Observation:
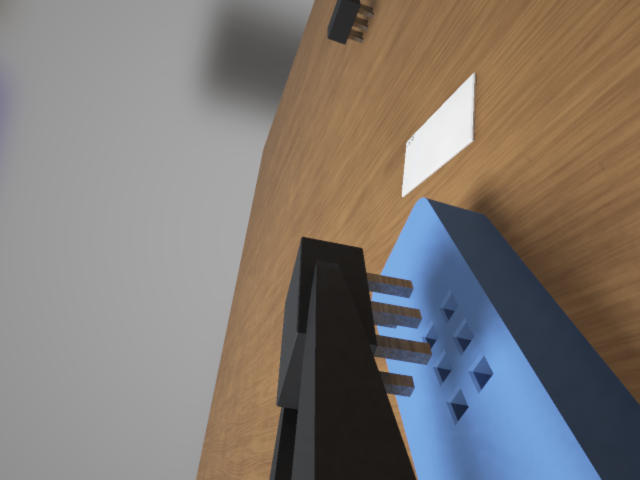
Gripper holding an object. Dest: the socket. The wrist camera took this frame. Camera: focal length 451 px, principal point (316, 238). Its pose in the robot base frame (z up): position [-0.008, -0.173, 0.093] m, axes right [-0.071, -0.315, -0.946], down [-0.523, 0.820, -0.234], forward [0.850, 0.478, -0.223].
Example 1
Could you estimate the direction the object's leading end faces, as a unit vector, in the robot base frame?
[-0.06, -0.10, -0.99]
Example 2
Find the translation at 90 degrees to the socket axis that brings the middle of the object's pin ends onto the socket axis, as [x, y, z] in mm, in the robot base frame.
[-2.9, 0.5, 0.0]
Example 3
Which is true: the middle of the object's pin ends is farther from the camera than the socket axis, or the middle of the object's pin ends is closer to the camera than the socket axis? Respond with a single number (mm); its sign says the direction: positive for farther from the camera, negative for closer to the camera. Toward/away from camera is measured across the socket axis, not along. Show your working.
Leading end at (410, 335), socket at (452, 352)
Gap along the axis ≈ 11.8 mm
Pushed straight in, it lands at (449, 343)
Its miss has a component of 3.9 px farther from the camera
Scale that way ≈ 2.05 px/mm
Offset = 3.9 / 2.05 = 1.9 mm
Final answer: 1.9
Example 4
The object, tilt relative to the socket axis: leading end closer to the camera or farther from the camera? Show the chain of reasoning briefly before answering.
Leading end at (410, 335)
30 mm back along its center line: (300, 316)
If it were straight, that would be at (303, 313)
The difference has a component of 3.0 px farther from the camera
At about 0.9 px/mm, that's 3.0 / 0.9 = 3.3 mm
Its tail end leans asin(3.3 / 30) = 6° that way, so its leading end points closer to the camera
Final answer: Closer
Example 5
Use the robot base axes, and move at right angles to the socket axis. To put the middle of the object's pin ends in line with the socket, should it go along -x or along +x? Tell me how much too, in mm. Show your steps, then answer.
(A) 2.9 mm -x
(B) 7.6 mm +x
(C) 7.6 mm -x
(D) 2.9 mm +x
Move down in the image ≈ 2.3 mm, along [-0.64, 0.77, 0.00]
Move farther from the camera ≈ -1.9 mm, along [0.77, 0.64, 0.00]
x: 2.3 × -0.64 + -1.9 × 0.77 = -2.9 mm
Final answer: A
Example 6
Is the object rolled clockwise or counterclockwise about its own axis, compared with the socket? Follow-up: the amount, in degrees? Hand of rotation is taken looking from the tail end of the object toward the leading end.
3° clockwise
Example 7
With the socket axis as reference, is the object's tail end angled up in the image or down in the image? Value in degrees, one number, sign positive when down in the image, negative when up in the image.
2
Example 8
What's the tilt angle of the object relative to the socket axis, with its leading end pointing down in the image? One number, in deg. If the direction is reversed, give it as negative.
-2
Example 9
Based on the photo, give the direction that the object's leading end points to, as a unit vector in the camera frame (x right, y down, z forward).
[0.98, 0.19, 0.12]
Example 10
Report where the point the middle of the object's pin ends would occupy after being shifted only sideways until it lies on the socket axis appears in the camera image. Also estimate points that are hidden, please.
(412, 344)
